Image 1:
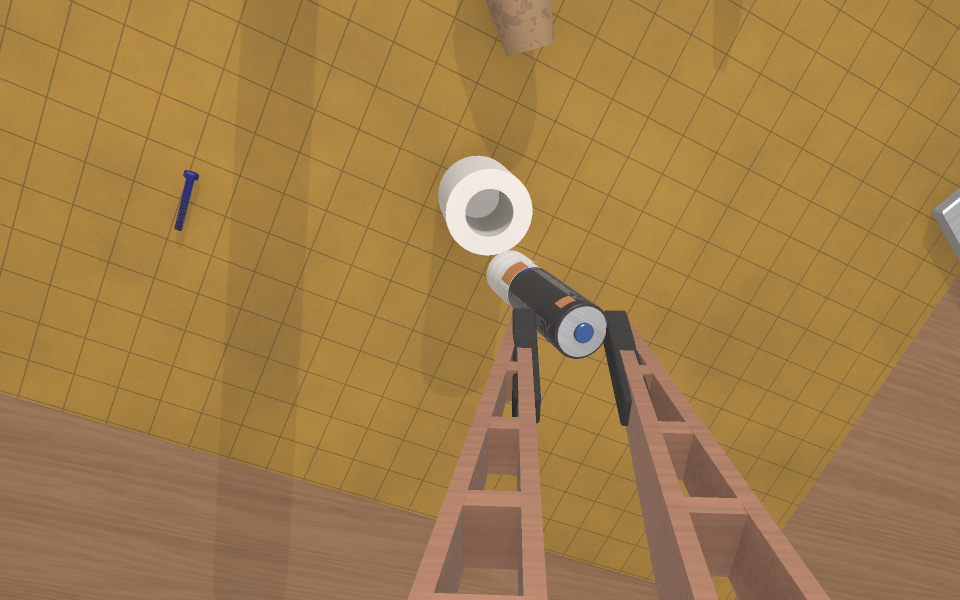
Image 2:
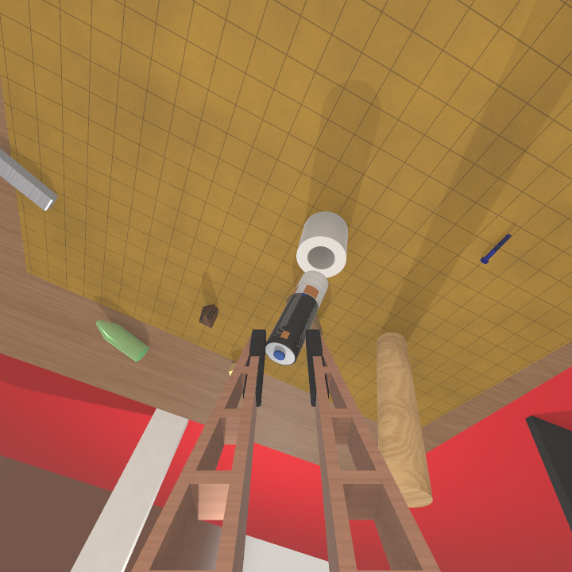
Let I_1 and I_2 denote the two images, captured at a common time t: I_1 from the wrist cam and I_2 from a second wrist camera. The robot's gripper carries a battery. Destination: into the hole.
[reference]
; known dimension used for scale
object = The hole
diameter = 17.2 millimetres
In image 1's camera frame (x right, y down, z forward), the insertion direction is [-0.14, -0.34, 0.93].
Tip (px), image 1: (508, 272)
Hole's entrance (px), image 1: (489, 213)
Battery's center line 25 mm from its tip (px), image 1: (540, 298)
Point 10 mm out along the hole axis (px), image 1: (493, 219)
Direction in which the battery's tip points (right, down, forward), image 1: [-0.32, -0.32, 0.89]
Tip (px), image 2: (315, 281)
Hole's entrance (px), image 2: (321, 258)
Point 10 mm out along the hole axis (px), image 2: (319, 267)
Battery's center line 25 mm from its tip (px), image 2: (299, 313)
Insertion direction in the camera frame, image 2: [0.18, -0.62, 0.76]
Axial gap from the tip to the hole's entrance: 37.0 mm
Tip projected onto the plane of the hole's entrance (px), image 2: (321, 243)
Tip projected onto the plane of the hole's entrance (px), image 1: (489, 241)
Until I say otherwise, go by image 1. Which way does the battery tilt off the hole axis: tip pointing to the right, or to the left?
Left
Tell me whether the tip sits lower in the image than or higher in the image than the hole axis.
Lower
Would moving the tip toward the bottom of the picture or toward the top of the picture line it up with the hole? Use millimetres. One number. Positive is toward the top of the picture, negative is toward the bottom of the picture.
10.3
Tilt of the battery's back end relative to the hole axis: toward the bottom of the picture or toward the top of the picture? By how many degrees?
Up, 1°
